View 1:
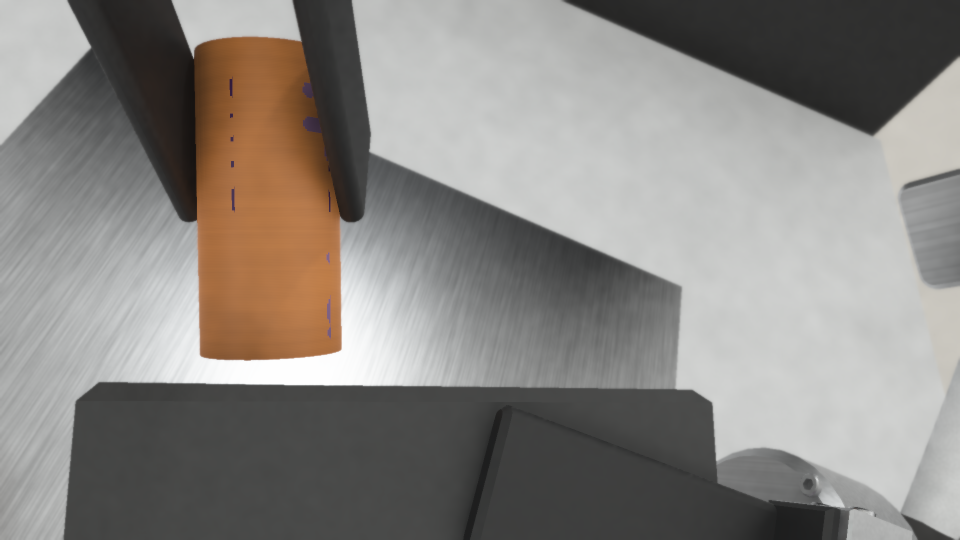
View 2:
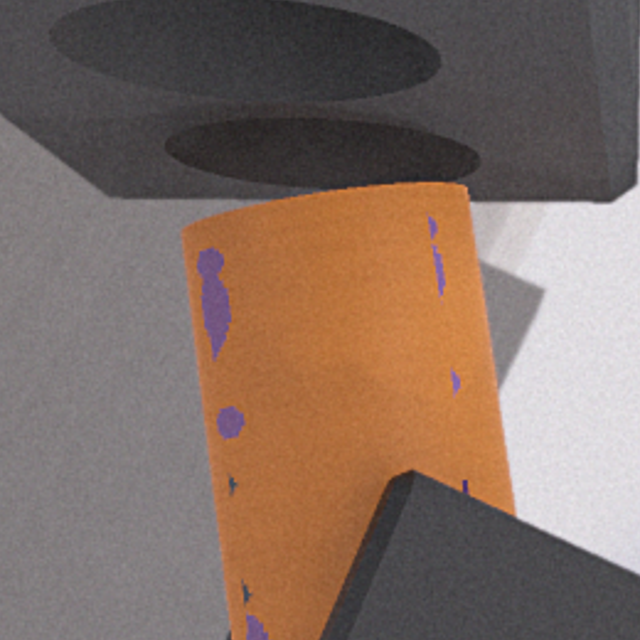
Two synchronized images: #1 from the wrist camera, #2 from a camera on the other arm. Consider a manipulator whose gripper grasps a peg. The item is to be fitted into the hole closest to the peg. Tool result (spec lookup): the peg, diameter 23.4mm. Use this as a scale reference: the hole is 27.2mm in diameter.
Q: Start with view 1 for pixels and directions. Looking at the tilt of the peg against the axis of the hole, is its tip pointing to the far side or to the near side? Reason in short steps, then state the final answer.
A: Tip at [272, 351]
50 mm back along its center line: [267, 57]
If it were straight, that would be at [284, 77]
The difference has a component of 24.1 px to the near side
At about 2.44 px/mm, that's 24.1 / 2.44 = 9.9 mm
Its tail end leans asin(9.9 / 50) = 11° that way, so its tip points to the far side
=> far side

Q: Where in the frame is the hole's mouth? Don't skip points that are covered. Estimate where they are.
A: [219, 390]

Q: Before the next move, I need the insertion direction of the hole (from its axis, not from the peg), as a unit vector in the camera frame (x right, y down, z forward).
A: [0.01, 0.98, -0.19]

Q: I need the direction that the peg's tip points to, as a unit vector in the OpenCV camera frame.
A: [0.01, 1.00, 0.02]

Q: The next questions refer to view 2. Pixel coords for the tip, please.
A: [327, 211]

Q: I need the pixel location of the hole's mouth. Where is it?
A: [325, 156]

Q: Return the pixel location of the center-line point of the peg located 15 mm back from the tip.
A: [352, 392]

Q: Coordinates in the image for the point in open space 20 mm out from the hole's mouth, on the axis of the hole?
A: [310, 386]

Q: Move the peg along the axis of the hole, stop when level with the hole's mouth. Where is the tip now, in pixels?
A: [332, 134]

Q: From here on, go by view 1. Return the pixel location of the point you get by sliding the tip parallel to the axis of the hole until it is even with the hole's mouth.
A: [270, 390]

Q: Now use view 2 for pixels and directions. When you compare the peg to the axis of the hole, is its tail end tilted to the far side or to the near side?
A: far side

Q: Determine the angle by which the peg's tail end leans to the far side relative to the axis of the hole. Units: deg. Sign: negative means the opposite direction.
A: +4
